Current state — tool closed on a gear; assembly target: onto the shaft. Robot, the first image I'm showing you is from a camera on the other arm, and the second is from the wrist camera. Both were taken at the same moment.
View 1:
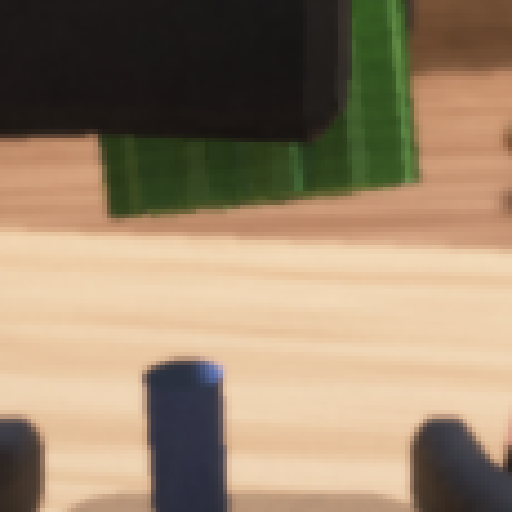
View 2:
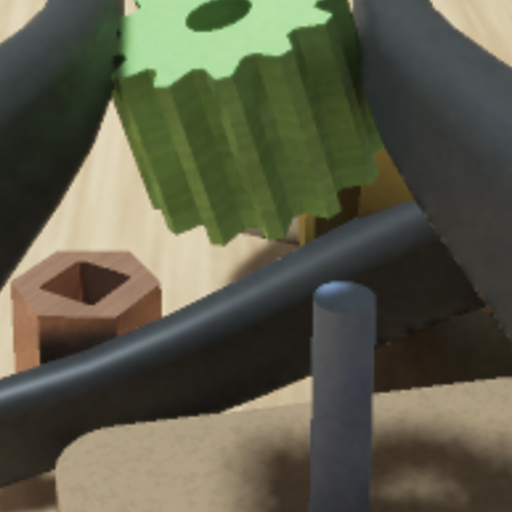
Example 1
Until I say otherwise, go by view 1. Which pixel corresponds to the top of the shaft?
(182, 373)

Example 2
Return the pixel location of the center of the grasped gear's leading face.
(263, 201)

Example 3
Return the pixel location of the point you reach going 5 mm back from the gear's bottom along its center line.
(257, 146)

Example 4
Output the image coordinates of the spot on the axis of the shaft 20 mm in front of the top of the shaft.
(170, 157)

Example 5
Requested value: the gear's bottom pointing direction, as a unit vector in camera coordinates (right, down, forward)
[0.11, 0.99, 0.12]

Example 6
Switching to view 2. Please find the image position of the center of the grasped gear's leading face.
(268, 166)

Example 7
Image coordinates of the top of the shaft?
(344, 297)

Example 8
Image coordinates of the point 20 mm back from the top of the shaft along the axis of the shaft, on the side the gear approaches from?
(348, 137)

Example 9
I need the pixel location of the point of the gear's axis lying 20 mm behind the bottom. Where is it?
(220, 21)

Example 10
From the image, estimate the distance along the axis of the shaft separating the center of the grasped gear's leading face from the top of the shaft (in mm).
13.9 mm

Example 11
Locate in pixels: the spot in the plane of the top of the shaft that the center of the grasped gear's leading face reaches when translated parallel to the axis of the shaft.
(267, 273)

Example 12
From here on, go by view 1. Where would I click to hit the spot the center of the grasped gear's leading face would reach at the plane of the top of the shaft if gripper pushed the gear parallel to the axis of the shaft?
(267, 342)

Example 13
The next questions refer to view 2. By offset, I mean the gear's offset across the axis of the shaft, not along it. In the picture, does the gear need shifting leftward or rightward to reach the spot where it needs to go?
It needs shifting rightward.

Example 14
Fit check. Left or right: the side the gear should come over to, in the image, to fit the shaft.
Right

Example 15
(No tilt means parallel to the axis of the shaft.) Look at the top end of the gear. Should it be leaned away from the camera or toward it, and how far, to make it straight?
Away from the camera, 10.2 degrees

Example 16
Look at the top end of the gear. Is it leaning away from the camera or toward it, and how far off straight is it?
Toward the camera, 10.2 degrees

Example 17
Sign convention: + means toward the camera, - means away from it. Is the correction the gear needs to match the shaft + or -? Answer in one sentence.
The correction is +.

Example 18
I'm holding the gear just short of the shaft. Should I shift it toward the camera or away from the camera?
I should shift it toward the camera.
